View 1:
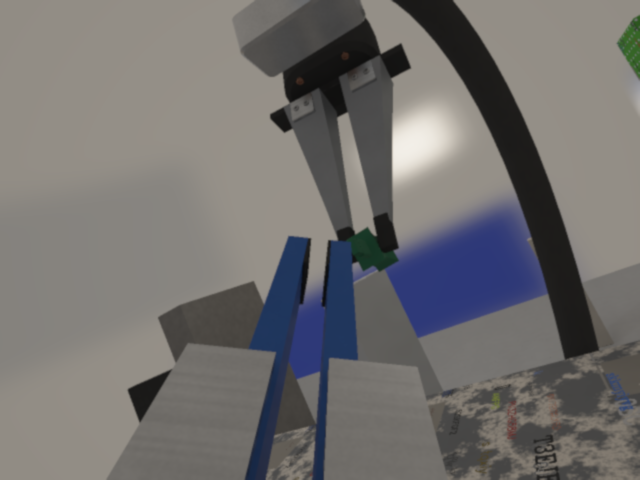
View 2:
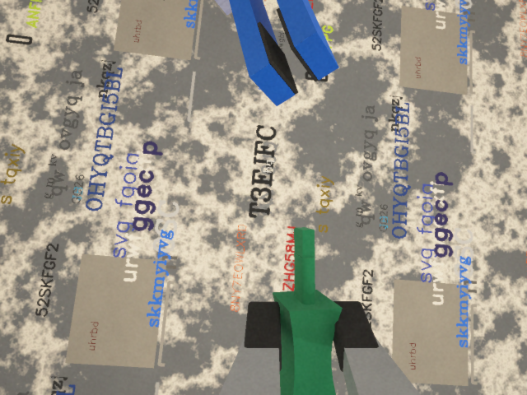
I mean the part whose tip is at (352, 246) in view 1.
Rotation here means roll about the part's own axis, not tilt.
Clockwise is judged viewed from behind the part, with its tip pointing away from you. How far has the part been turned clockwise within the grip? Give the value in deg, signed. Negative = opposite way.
13
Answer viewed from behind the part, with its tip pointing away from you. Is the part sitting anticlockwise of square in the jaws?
no
